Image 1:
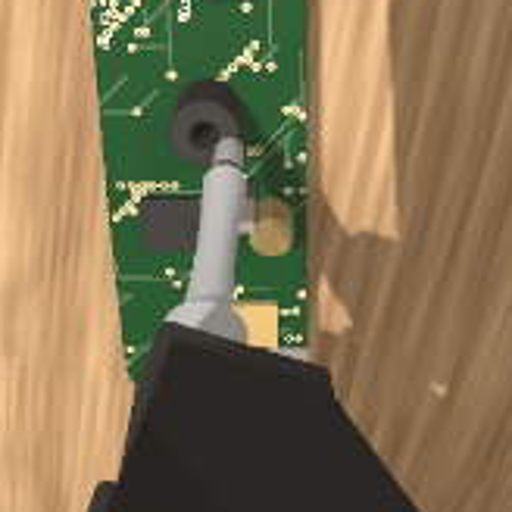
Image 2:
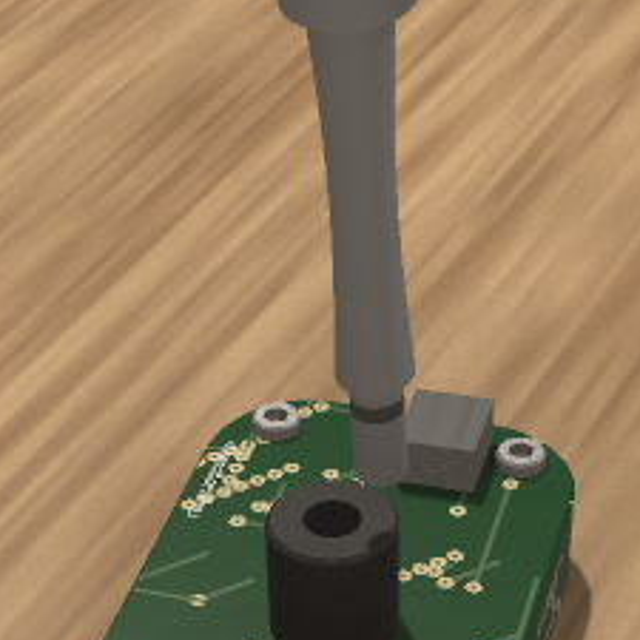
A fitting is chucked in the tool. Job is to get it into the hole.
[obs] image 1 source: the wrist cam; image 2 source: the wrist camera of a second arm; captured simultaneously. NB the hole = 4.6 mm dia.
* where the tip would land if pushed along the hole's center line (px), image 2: (381, 525)
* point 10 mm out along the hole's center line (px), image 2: (330, 413)
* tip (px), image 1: (229, 149)
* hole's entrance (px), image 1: (204, 136)
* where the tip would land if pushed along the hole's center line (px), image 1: (231, 134)
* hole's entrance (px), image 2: (332, 518)
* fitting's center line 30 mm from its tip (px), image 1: (212, 278)
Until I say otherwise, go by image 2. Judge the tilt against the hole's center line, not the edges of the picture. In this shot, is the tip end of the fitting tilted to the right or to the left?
It's tilted to the right.
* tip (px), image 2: (381, 470)
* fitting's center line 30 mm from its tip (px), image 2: (358, 127)
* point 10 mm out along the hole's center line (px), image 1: (199, 165)
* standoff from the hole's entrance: 5.3 mm
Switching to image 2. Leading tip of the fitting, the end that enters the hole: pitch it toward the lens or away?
Toward the lens
